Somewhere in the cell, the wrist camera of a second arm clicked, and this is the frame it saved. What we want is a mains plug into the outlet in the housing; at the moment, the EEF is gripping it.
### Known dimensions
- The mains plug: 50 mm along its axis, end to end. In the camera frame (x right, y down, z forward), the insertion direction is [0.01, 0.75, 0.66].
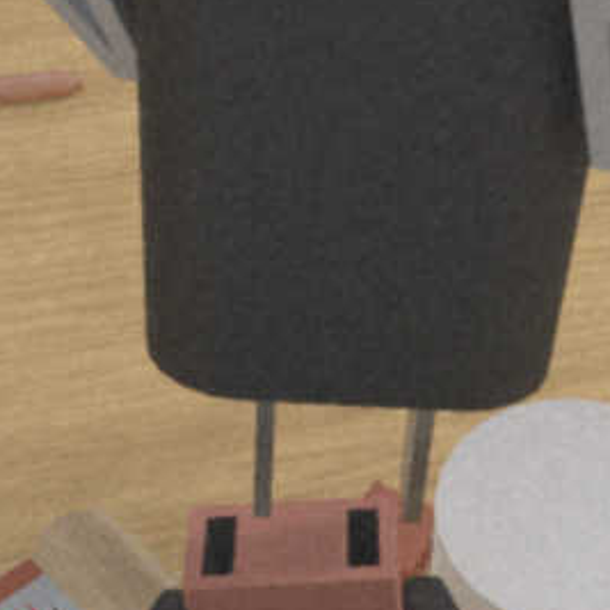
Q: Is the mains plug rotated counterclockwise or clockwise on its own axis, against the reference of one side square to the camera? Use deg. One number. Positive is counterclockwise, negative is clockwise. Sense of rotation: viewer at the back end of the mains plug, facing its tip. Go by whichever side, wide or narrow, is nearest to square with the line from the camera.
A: 4
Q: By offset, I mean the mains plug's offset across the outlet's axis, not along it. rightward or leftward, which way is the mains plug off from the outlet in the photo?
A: rightward
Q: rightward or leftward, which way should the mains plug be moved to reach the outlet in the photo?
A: leftward
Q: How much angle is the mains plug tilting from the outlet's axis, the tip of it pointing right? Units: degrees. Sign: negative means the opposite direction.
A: -8
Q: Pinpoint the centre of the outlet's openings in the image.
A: (291,541)
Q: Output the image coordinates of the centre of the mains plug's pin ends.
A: (336,499)
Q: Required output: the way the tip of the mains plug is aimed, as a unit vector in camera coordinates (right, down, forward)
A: [-0.13, 0.75, 0.64]
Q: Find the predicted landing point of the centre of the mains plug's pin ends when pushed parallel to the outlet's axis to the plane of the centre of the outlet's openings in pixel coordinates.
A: (340,537)
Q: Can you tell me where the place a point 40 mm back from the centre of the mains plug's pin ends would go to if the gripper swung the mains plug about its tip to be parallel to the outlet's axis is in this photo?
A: (292,55)
